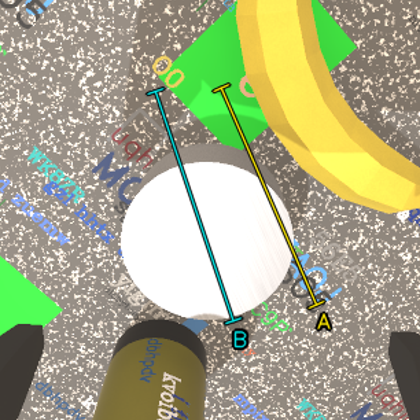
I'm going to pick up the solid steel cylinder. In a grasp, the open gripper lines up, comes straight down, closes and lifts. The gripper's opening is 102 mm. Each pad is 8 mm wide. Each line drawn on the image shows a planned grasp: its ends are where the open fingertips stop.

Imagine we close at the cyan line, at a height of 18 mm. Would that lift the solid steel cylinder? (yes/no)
yes
